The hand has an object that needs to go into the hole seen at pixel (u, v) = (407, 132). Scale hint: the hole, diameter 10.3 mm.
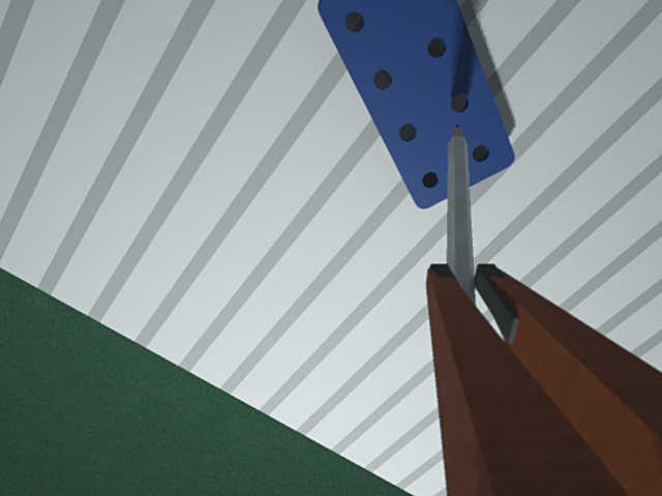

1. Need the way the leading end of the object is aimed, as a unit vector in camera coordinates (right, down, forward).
[0.21, -0.69, 0.70]

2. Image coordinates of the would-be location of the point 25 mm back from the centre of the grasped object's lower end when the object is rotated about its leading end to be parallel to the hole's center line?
[471, 131]

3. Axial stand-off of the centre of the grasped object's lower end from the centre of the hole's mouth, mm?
Hard to tell when looking along the axis: about 0 to 18 mm. A look from the side would help.

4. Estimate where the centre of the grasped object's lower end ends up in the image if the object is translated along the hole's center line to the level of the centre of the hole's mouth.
[452, 123]

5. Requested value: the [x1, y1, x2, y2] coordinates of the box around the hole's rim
[399, 123, 416, 141]

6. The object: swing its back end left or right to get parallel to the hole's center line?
right

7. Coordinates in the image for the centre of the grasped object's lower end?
[457, 125]

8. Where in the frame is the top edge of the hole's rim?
[408, 123]

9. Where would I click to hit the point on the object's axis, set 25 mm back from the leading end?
[457, 147]

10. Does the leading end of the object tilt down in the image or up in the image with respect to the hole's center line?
up

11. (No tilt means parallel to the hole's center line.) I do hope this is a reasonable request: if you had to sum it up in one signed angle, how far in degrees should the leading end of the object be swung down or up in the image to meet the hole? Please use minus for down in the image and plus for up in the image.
-20°

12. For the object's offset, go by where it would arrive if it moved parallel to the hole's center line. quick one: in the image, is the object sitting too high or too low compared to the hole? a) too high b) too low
a

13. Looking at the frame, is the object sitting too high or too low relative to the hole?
Too high

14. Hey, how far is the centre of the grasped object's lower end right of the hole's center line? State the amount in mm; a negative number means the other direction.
25.7

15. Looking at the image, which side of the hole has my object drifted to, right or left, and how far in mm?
Right, 25.7 mm

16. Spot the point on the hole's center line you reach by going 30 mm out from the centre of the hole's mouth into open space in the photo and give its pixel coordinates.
[417, 140]
